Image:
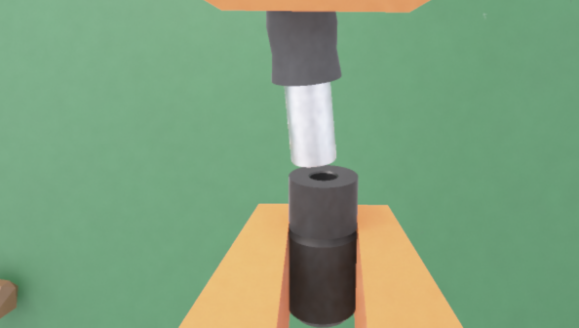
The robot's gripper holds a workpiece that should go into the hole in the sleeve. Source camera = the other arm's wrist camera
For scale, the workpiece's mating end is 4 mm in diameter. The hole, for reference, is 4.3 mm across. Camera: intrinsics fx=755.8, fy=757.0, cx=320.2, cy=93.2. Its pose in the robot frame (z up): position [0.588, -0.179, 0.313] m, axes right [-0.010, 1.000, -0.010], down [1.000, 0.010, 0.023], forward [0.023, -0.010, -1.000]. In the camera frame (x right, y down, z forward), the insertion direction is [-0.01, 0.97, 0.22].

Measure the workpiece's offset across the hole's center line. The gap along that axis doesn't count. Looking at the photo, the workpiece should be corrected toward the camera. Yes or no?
No

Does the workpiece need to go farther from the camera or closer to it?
Farther from the camera, by 50 mm.

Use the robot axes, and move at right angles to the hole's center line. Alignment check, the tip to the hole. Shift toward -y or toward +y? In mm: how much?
1 mm +y

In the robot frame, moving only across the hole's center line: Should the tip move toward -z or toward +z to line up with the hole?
-z

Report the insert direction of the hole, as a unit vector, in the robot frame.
[0.98, 0.00, -0.20]

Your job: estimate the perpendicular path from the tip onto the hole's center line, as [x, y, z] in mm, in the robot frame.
[-10.0, 0.6, -48.9]

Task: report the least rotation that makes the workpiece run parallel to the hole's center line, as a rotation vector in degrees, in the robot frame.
[-1, 0, -5]

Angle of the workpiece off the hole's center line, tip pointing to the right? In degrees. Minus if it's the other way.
5.2

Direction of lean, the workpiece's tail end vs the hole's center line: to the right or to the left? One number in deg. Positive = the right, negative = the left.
-5.2

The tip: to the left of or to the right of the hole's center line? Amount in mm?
1 mm left

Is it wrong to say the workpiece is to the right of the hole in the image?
Yes

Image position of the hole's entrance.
(323, 175)

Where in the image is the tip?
(314, 160)

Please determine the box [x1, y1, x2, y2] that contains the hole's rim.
[309, 171, 337, 180]

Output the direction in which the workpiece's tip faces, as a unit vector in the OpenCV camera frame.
[0.08, 0.97, 0.22]

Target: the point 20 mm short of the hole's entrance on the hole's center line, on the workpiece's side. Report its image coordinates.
(324, 50)

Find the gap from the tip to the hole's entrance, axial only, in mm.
19

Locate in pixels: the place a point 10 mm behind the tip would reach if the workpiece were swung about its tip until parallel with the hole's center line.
(314, 47)

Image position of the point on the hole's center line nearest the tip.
(324, 59)
